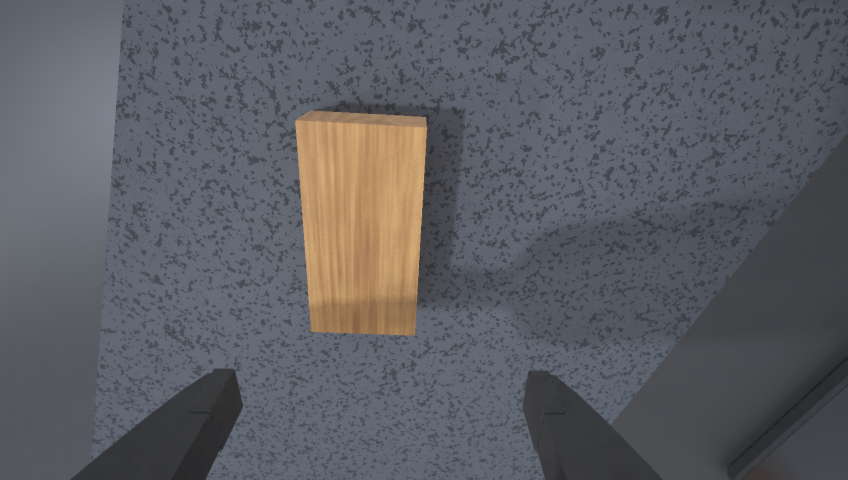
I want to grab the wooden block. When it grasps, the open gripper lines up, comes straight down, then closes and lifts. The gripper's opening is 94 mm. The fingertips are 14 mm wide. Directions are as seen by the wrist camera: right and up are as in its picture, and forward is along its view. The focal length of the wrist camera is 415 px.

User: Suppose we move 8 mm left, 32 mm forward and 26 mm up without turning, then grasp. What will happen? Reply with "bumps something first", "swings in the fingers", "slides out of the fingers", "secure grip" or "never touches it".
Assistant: secure grip

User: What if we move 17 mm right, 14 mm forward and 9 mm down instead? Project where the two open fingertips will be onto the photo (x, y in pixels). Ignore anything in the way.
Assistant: (303, 399) and (561, 401)

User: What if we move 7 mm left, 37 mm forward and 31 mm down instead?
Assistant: (261, 431) and (486, 431)

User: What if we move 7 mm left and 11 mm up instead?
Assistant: (217, 353) and (503, 354)

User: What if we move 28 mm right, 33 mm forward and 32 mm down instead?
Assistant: (345, 437) and (574, 437)

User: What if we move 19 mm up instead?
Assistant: (239, 328) and (524, 330)

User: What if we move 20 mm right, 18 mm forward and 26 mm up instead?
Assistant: (315, 301) and (566, 303)
